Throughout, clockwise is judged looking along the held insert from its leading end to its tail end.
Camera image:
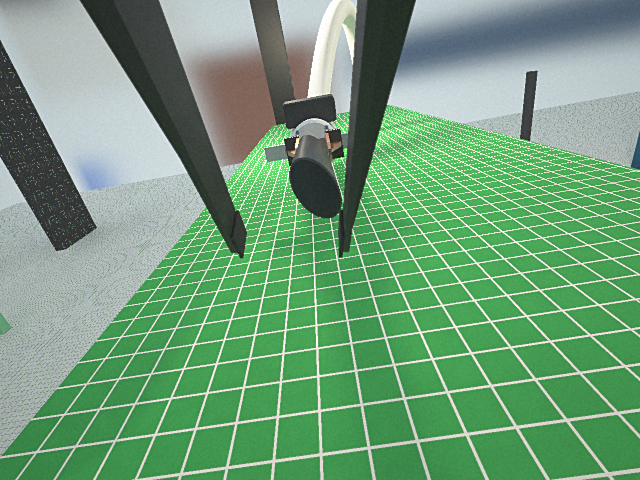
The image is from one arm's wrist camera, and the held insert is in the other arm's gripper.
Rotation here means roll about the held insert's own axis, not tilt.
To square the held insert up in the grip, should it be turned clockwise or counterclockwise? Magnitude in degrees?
25° clockwise
